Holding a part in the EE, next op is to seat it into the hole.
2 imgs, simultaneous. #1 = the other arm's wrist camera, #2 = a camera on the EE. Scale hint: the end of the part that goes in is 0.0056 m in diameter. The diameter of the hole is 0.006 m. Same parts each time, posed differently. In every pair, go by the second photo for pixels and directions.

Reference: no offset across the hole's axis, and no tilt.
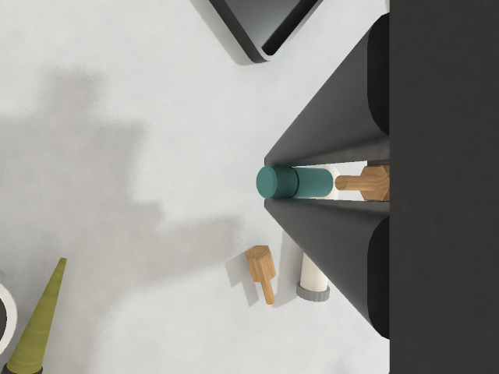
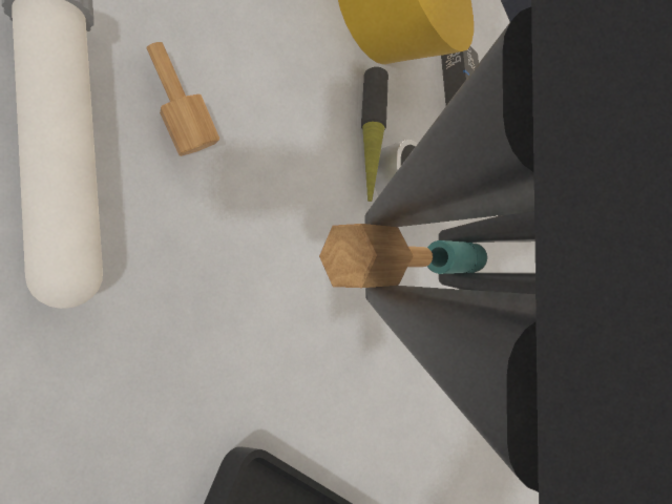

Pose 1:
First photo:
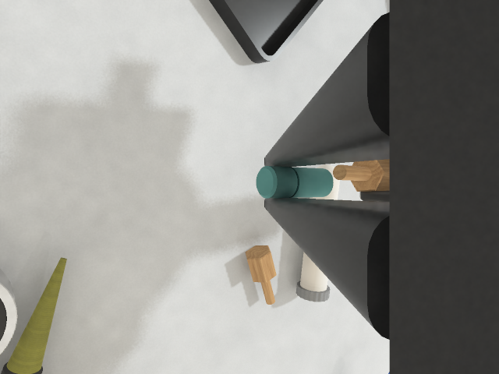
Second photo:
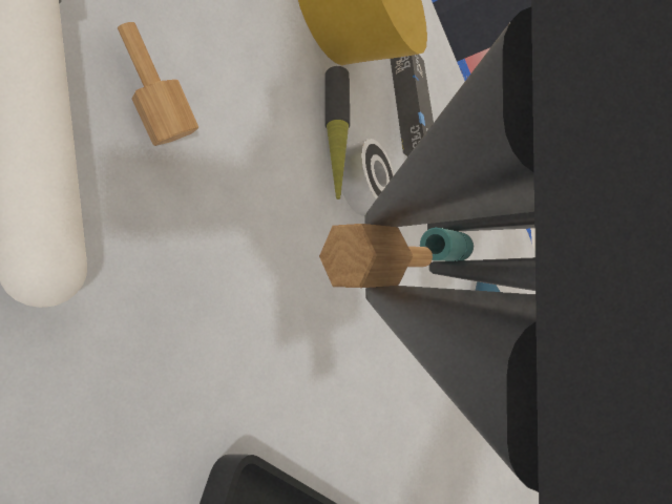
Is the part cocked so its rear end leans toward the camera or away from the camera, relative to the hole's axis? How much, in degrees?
8.3° away
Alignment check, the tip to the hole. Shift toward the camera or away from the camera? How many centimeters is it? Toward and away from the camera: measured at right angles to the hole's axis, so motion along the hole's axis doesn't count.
0.0 cm
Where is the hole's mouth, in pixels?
[435, 244]
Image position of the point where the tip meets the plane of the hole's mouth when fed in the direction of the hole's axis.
[434, 257]
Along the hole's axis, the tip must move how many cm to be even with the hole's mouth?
0.9 cm

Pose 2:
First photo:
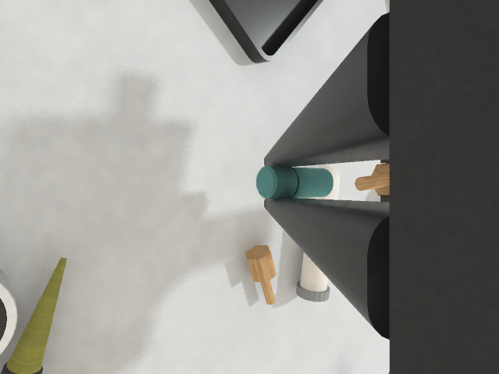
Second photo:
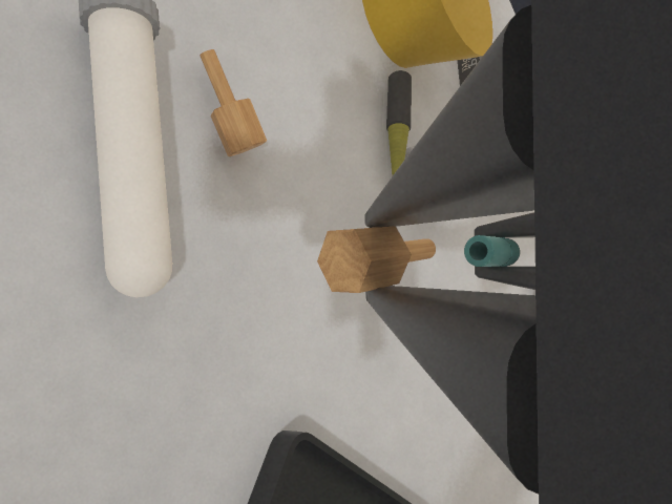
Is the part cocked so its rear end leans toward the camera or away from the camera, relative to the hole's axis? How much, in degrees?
3.6° away
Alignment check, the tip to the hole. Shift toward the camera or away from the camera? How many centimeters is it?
0.4 cm toward
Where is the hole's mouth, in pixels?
[478, 251]
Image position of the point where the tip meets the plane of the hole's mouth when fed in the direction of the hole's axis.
[466, 250]
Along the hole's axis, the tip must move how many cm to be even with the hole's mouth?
2.7 cm

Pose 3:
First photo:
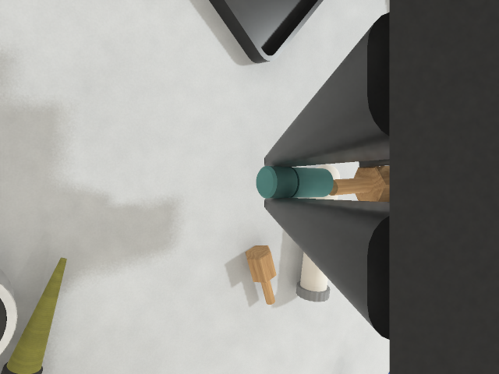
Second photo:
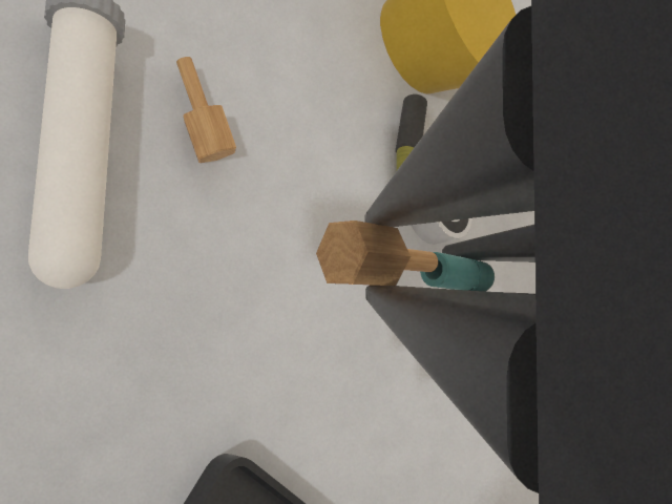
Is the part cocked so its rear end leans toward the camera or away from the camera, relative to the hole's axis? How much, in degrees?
2.6° toward
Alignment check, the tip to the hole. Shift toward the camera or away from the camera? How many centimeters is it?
0.1 cm away
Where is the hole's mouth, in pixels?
[433, 269]
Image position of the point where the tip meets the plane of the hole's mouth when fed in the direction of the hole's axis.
[436, 263]
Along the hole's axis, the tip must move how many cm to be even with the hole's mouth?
0.3 cm
